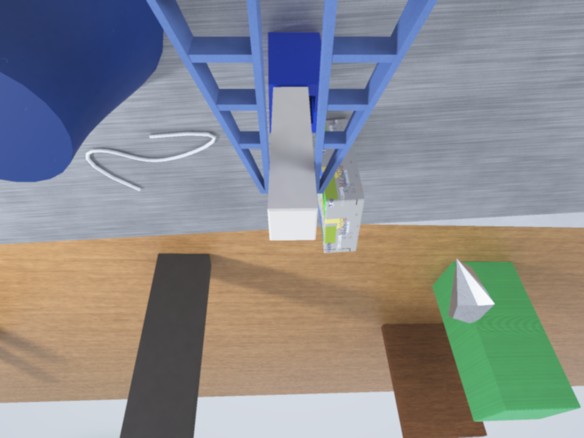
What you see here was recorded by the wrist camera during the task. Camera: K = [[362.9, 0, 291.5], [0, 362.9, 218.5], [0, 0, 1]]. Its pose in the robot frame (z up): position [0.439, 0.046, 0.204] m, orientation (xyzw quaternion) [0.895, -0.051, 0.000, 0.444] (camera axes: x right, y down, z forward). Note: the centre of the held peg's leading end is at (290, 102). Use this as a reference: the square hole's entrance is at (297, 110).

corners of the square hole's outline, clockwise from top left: (281, 95), (315, 95), (313, 123), (281, 123)
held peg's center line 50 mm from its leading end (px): (291, 169)
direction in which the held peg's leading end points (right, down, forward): [-0.01, -0.74, 0.67]
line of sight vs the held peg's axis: 30 degrees
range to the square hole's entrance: 19.0 cm
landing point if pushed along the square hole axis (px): (290, 100)

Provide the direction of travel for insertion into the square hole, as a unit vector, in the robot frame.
[0.00, 0.00, -1.00]

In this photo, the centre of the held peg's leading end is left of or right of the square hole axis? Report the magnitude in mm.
left, 3 mm

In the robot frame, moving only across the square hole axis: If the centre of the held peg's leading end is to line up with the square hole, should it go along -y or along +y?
-y

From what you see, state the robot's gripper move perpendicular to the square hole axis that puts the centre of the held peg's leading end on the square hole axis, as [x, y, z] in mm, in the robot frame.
[3.0, -5.8, 0.0]

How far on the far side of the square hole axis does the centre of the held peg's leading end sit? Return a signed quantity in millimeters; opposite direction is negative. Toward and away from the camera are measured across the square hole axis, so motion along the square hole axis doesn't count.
-6

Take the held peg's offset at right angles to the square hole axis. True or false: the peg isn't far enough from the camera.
True

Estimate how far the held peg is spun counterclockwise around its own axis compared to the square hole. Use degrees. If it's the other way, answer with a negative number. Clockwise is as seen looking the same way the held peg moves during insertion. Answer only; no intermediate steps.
1

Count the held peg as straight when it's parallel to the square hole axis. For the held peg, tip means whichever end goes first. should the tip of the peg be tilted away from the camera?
no

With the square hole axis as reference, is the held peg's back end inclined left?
yes

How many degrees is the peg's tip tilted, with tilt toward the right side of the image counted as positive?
2°
